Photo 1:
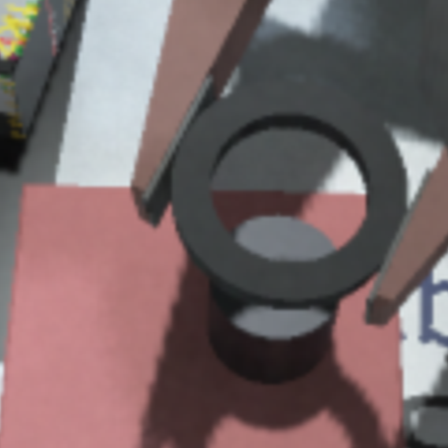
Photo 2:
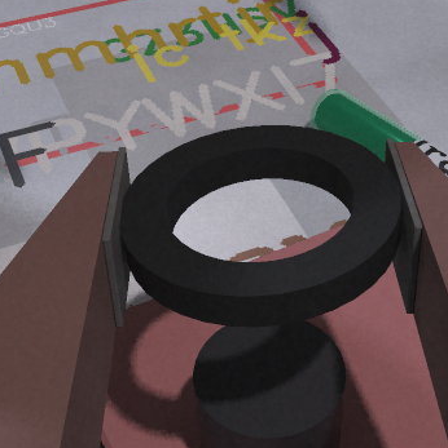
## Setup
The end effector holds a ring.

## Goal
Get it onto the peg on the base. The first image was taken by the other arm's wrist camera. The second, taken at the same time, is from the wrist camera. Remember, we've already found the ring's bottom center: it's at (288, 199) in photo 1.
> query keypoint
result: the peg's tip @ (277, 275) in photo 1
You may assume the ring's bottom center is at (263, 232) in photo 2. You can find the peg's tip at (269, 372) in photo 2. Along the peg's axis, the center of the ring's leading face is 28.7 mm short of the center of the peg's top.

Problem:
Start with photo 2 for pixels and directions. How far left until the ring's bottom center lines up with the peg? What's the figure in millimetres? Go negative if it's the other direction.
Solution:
-0.6

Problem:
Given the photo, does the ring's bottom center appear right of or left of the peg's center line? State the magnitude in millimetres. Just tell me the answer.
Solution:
Left, 0.6 mm

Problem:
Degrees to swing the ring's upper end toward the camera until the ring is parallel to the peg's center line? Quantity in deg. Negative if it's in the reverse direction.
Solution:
6

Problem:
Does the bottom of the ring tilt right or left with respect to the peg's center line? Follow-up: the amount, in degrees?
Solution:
Right, 4°

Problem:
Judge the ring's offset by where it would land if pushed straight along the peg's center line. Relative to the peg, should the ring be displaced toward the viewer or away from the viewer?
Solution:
Toward the viewer

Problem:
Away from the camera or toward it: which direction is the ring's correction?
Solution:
Toward the camera.
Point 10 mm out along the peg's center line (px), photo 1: (280, 248)
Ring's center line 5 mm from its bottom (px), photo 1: (290, 186)
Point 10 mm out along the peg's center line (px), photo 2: (269, 330)
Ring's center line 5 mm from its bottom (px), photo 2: (259, 201)
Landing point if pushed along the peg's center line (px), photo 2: (265, 365)
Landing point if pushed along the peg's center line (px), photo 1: (276, 283)
